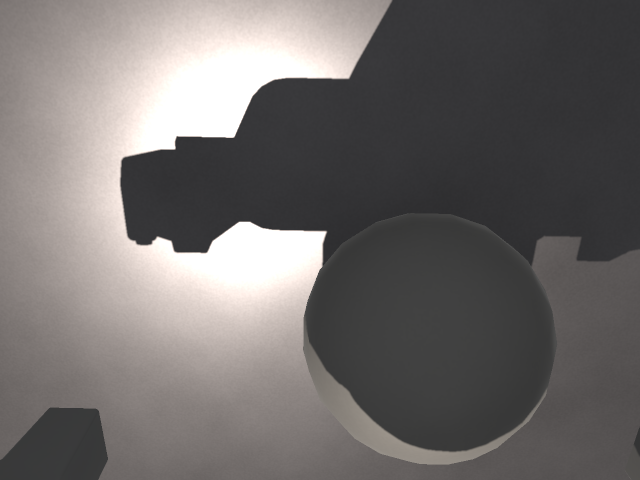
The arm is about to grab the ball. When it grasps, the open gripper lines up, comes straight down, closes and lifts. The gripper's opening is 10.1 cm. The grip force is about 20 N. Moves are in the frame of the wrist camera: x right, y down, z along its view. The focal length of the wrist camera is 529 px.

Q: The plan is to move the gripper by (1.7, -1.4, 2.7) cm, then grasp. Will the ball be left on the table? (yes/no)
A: no

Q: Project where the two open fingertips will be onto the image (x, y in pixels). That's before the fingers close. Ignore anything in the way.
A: (217, 336) and (636, 345)

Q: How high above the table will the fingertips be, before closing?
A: 3.1 cm
